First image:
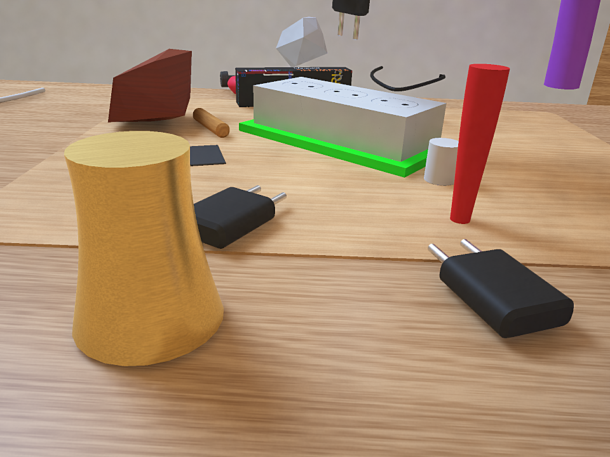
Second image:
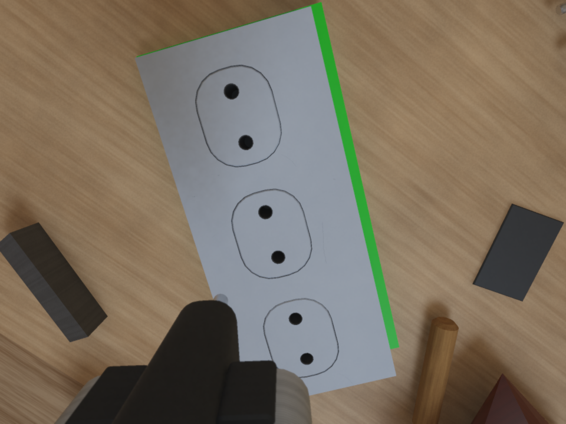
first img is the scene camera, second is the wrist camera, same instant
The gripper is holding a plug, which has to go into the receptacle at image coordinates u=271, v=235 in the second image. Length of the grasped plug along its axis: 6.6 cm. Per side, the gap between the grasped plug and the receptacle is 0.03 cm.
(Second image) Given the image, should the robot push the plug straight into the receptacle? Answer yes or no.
No. Tilt the plug's tail end 4° farther from the camera, pivoting on its leading end. Twist it 12° counterclockwise, as seen from its tail end. Shift the plug 8.8 mm right and 20.7 mm closer to the camera. Then slide it straight in.
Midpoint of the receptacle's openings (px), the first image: (345, 93)
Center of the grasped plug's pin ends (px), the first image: (347, 37)
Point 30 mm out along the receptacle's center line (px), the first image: (348, 55)
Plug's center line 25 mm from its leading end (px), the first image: (350, 5)
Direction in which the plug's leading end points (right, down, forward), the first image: [-0.05, 0.86, 0.50]
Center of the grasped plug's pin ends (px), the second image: (223, 330)
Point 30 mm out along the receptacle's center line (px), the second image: (268, 259)
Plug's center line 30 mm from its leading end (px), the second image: (204, 392)
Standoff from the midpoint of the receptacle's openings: 41.5 mm
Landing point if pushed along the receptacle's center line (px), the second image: (239, 278)
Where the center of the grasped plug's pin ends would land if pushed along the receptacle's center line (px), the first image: (344, 87)
